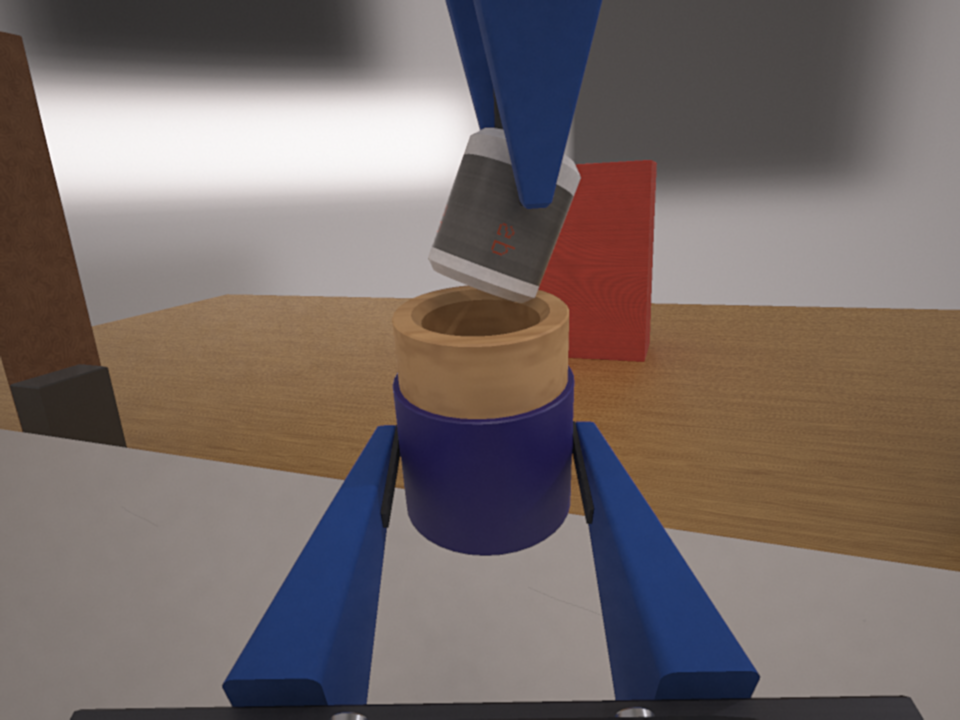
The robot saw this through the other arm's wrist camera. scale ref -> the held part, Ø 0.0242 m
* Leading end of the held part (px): [478, 286]
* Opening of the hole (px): [480, 310]
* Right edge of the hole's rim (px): [540, 307]
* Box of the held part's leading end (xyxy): [433, 269, 522, 303]
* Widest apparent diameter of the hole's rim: 119 px
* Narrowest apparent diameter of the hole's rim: 41 px
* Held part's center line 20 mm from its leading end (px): [511, 195]
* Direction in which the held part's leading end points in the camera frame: [-0.34, 0.92, 0.17]
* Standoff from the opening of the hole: 4.6 mm
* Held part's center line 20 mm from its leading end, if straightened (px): [474, 189]
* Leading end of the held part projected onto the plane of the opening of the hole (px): [479, 306]
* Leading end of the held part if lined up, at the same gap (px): [479, 289]
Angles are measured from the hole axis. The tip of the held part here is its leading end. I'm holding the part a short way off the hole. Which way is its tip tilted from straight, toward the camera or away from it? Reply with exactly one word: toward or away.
toward
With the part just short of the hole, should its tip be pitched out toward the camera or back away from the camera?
Back away from the camera
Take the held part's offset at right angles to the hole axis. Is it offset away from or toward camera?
Away
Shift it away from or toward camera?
Toward
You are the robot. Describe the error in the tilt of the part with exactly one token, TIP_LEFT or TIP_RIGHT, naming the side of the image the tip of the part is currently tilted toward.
TIP_LEFT
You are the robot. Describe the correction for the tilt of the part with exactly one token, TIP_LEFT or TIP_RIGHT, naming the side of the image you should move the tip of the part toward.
TIP_RIGHT
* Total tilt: 26°
